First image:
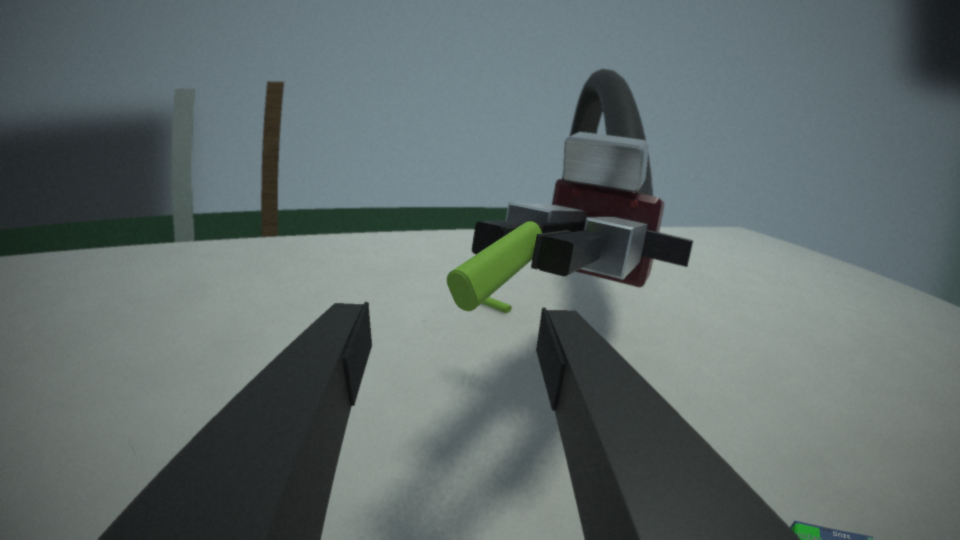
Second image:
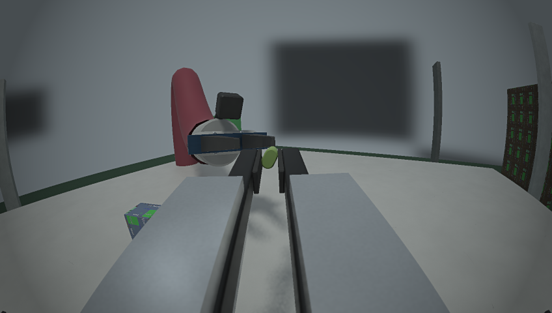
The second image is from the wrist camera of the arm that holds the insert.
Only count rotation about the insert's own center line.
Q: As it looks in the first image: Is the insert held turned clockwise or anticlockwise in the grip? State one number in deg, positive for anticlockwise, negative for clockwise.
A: 28

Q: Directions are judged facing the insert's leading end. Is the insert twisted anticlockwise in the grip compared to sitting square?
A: Yes

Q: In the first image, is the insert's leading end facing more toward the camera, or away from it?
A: Toward

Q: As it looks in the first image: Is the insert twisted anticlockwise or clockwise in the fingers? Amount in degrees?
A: Anticlockwise, 28°

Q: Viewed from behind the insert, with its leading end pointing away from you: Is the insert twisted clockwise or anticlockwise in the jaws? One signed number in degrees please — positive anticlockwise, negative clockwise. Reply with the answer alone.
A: -28
